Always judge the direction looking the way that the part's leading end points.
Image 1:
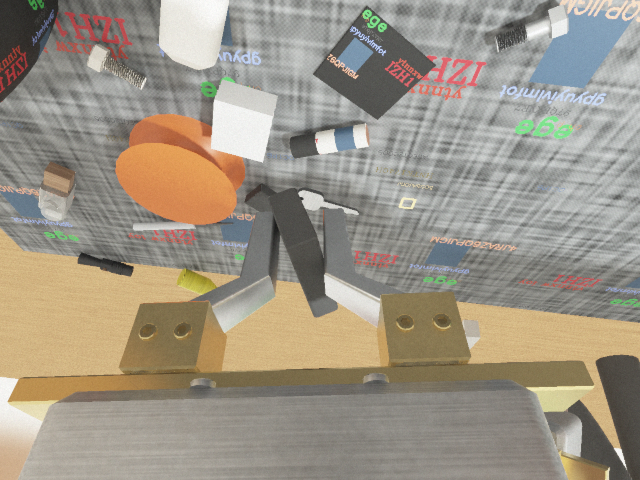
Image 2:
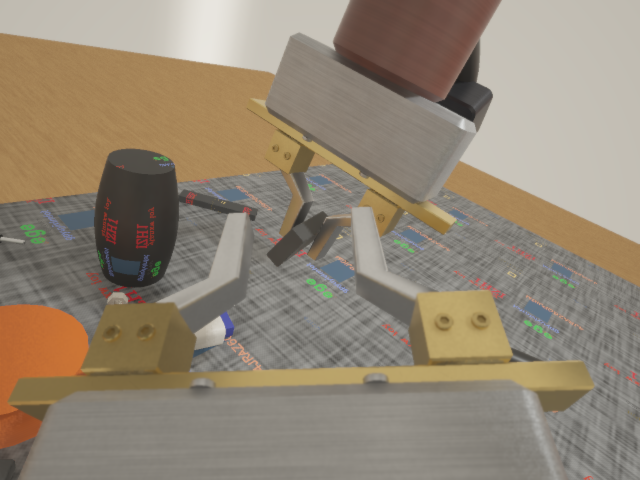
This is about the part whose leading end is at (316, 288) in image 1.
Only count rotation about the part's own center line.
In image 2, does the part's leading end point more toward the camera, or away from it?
toward
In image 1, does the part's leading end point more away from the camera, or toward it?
away
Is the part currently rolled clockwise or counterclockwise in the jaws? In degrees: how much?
18° counterclockwise
